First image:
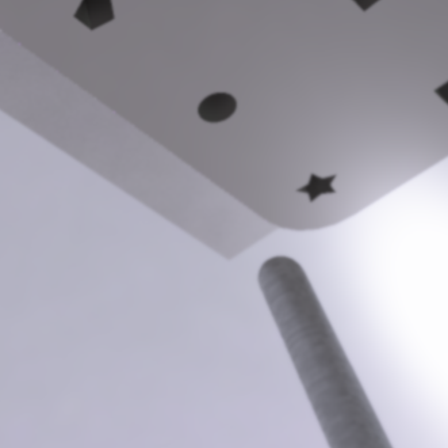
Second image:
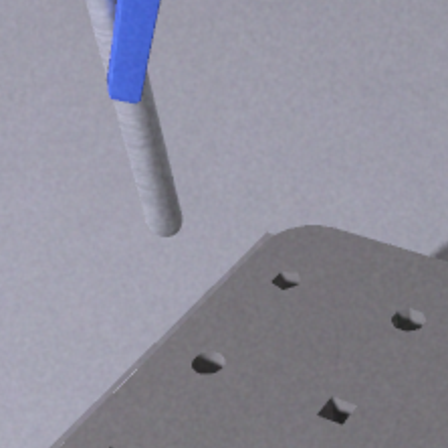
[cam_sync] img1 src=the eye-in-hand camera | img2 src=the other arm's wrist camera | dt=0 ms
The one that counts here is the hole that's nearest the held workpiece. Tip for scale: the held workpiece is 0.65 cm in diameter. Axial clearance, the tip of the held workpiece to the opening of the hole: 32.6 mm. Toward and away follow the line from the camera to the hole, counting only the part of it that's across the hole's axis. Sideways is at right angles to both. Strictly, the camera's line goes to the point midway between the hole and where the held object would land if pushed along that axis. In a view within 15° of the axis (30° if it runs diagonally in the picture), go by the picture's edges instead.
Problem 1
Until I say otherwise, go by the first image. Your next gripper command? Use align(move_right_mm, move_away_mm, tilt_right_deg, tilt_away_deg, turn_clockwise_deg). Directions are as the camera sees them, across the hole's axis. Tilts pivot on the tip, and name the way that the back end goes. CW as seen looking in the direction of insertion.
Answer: align(0.6, -2.1, -3, -3, 0)
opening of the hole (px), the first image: (217, 107)
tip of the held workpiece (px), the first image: (273, 261)
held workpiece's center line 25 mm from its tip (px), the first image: (353, 431)
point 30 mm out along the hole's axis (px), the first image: (268, 237)
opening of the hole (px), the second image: (208, 362)
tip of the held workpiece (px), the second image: (168, 233)
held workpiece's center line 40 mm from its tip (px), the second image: (114, 23)
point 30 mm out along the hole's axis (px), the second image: (182, 242)
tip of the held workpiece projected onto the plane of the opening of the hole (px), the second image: (198, 365)
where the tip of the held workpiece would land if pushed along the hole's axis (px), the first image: (217, 117)

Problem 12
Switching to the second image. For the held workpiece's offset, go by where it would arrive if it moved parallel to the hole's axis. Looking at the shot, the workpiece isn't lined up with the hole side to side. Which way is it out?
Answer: Left
